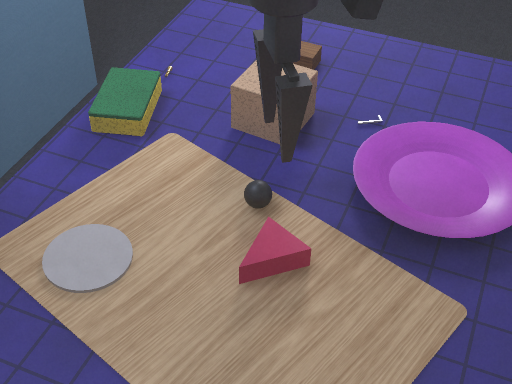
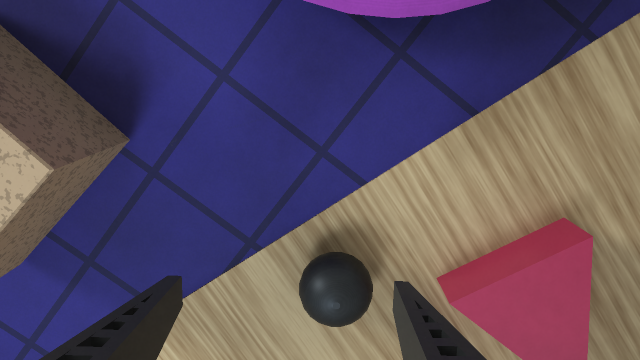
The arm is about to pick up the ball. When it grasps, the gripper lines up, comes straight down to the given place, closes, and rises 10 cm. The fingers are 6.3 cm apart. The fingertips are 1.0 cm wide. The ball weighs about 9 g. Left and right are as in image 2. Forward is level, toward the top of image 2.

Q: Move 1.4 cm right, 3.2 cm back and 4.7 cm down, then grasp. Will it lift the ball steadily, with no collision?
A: No.
